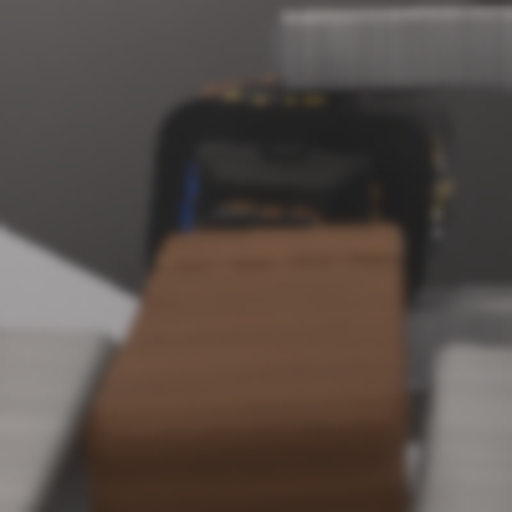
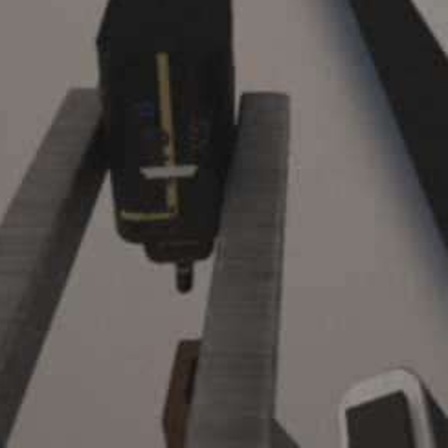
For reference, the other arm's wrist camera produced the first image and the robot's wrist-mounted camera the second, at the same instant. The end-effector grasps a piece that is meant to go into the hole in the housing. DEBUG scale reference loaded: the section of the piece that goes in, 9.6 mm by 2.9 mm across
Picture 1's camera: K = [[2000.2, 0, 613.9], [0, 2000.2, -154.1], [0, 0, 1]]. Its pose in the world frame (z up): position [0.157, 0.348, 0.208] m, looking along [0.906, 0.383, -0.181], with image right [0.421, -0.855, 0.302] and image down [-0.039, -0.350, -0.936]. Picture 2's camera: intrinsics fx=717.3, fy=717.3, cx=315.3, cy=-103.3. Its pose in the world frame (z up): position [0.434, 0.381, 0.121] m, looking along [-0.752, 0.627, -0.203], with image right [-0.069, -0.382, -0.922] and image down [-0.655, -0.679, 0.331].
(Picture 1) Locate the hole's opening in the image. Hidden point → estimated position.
(285, 299)
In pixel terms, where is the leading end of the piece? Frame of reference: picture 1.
(255, 236)
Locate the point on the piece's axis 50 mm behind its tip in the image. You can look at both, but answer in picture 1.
(325, 177)
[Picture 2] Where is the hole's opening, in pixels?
(196, 378)
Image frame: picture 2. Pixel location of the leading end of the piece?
(185, 271)
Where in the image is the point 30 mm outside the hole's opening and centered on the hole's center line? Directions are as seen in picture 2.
(173, 248)
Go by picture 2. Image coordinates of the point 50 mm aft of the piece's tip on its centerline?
(171, 37)
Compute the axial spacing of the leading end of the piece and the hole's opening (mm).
21.5 mm
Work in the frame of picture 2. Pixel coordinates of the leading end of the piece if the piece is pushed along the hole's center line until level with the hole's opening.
(201, 361)
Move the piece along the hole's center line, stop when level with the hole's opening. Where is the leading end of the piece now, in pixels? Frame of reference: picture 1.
(237, 305)
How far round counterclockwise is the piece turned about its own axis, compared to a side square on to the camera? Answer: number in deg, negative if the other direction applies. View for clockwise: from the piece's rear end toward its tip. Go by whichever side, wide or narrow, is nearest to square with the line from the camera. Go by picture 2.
-6.3
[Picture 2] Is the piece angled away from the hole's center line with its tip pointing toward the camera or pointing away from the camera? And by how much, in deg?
away, 6.7°
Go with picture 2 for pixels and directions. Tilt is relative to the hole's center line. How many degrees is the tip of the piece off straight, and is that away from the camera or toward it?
6.7°, away from the camera
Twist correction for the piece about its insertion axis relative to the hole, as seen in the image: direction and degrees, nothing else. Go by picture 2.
clockwise 6.3°
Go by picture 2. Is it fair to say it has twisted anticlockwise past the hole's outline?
Yes
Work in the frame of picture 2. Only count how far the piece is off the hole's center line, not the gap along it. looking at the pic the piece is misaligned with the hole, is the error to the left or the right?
to the right
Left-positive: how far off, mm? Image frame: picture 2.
-1.4 mm
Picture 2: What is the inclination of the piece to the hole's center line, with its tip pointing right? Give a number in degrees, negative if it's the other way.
-4.3
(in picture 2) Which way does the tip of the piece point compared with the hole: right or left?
Left
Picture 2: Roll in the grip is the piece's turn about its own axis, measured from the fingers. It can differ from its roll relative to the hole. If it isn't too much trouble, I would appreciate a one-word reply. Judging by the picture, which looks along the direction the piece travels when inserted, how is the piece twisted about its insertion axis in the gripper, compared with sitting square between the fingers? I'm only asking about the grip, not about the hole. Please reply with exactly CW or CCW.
CCW
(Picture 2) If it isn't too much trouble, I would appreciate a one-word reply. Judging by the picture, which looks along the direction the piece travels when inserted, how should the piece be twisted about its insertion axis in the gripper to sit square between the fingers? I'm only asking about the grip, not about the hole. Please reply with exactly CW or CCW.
CW
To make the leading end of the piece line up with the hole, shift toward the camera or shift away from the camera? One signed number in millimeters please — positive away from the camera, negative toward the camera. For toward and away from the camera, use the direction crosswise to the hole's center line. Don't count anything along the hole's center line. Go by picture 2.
-3.2
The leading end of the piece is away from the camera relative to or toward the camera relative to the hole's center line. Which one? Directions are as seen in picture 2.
away
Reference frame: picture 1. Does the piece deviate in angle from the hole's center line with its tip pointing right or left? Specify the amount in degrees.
left, 6.3°
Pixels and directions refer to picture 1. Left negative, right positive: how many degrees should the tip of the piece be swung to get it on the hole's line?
6.3°
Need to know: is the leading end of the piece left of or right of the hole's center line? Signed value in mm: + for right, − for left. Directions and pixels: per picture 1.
-3.3
